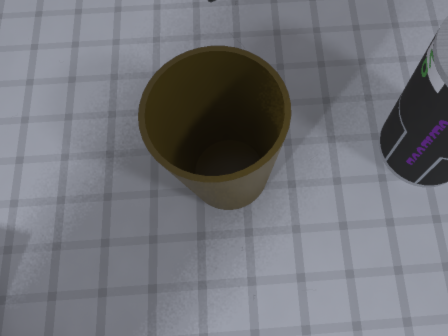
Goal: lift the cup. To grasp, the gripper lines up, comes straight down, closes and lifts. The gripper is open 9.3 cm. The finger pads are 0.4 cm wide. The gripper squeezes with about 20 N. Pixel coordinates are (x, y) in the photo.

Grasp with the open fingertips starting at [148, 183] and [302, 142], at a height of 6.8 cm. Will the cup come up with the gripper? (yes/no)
yes
